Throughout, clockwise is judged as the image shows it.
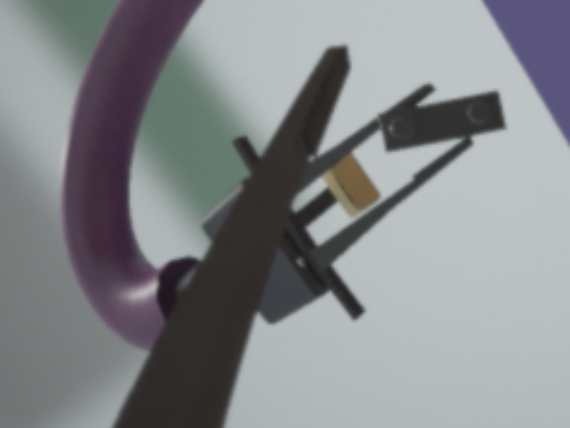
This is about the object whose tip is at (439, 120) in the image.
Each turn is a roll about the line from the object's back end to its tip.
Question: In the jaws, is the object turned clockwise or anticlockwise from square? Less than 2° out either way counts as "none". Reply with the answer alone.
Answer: clockwise

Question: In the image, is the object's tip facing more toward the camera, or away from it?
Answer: toward

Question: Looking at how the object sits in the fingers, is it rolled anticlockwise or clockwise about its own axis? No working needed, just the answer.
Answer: clockwise
